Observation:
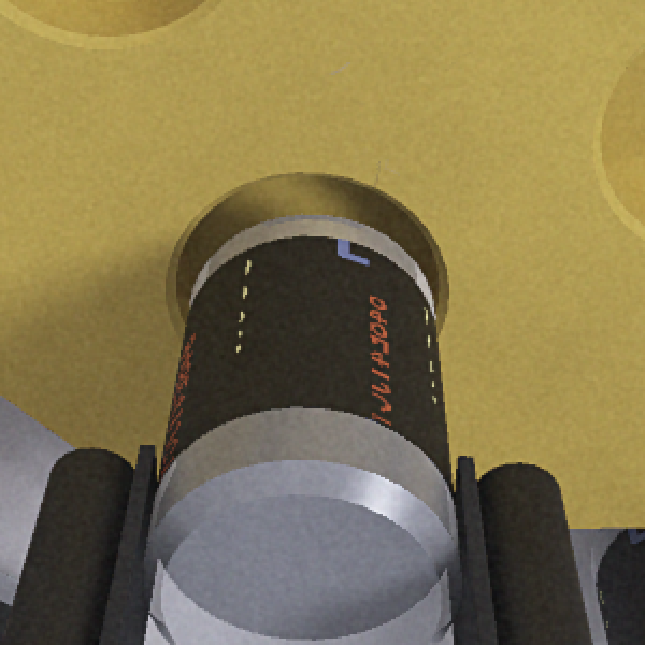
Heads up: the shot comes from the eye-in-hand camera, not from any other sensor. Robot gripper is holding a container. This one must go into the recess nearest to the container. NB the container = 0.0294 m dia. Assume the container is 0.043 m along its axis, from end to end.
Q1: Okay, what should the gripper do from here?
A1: It's lined up and straight, so push it straight in.
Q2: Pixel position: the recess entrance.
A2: (307, 295)
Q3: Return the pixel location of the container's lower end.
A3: (312, 308)
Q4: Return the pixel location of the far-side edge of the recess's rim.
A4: (303, 401)
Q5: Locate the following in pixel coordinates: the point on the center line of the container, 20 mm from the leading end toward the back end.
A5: (307, 424)
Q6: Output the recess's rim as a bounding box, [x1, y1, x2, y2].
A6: [175, 180, 440, 401]
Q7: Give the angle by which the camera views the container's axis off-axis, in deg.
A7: 37
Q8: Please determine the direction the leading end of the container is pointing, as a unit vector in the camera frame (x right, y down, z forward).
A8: [0.01, -0.38, 0.92]
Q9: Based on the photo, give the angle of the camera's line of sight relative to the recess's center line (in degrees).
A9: 36
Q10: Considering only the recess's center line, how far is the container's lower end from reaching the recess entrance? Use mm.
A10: 2.0 mm
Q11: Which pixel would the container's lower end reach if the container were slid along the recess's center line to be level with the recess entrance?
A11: (312, 298)
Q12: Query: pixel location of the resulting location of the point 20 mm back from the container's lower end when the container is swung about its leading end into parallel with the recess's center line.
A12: (307, 424)
